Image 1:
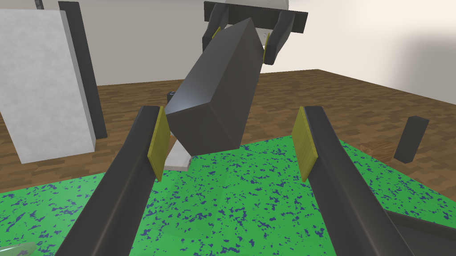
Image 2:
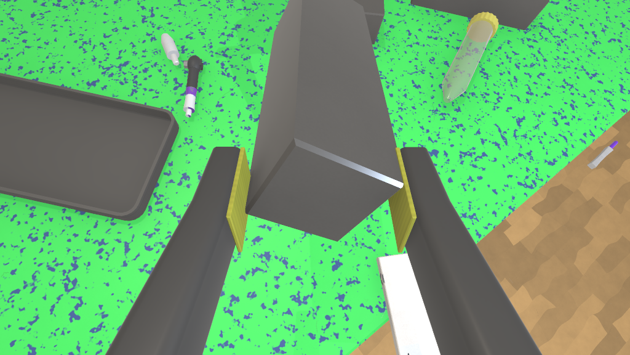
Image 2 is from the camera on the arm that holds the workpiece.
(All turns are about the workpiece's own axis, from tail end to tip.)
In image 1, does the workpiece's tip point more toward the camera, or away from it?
Toward
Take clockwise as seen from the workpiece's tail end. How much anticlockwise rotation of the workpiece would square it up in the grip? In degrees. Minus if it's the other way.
29.2
